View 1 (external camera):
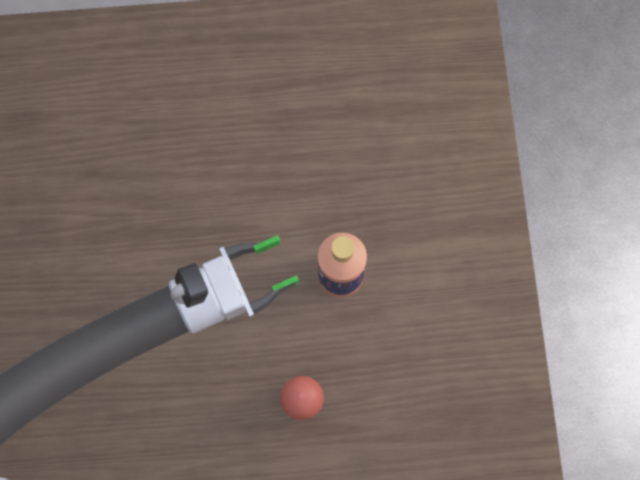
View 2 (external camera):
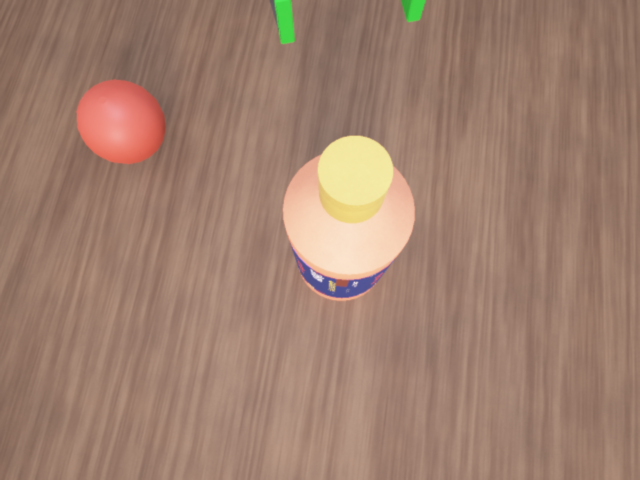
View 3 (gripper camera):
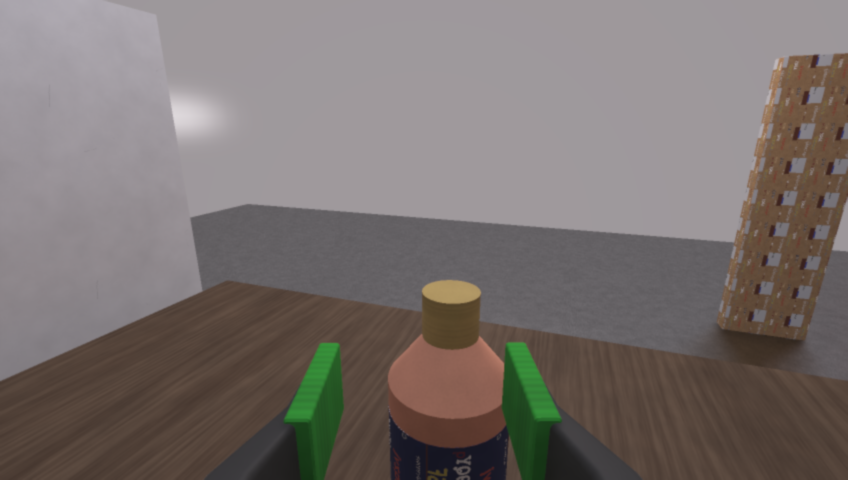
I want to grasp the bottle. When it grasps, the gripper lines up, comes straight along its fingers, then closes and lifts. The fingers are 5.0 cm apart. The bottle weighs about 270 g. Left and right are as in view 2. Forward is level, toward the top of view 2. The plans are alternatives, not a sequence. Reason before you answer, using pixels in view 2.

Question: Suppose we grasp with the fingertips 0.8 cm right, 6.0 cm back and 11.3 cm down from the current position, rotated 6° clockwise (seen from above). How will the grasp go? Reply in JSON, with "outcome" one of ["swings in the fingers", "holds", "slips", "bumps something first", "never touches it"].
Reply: Open fingertips: (316, 231) and (395, 224)
Their height above the table: 4.3 cm
Way in: a finger hits the bottle at (312, 199).
Answer: {"outcome": "bumps something first"}

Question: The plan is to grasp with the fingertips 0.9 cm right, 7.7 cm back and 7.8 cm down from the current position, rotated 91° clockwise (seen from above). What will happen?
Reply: Open fingertips: (355, 196) and (373, 284)
Their height above the table: 7.8 cm
Way in: a finger hits the bottle at (383, 197).
Answer: A finger hits the bottle on the way in.

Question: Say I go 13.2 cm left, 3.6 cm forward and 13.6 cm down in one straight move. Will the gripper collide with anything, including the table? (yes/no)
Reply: Path of the gripper's tip: (353, 11) to (162, 112)
Height above the table: 15.5 cm to 2.0 cm
After 14.5 cm, a finger hits the ball at (149, 101).
Answer: yes
